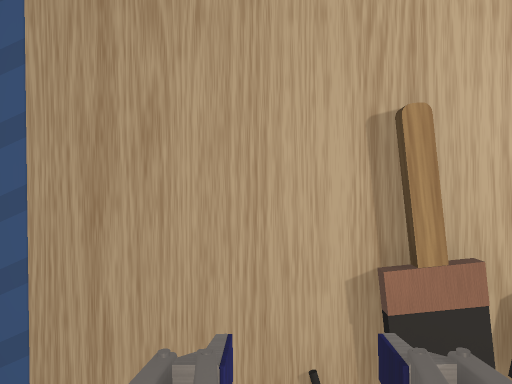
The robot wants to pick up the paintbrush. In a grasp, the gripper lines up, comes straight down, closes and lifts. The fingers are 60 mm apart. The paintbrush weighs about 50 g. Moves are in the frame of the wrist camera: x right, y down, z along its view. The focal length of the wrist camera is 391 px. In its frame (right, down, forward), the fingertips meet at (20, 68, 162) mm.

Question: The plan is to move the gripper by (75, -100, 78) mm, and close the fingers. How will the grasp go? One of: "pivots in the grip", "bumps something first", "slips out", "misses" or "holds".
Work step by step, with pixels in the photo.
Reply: Open fingertips: (362, 140) and (461, 139)
Their height above the table: 3 mm
Way in: clear.
The fingers overlap it by 9 mm from their tips.
Width at the pads: 19 mm
Once gripped, the pads press on it head-on.
Weight: about 50 g
Center of mass: (430, 275), 84 mm horizontally from the middle of where it's gripped
The pads can hold that.
Answer: holds

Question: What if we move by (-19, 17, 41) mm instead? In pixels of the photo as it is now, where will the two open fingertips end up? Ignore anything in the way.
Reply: (202, 355) and (317, 354)

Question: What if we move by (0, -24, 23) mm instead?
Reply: (235, 285) and (362, 284)

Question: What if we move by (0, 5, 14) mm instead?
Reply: (234, 353) and (368, 353)
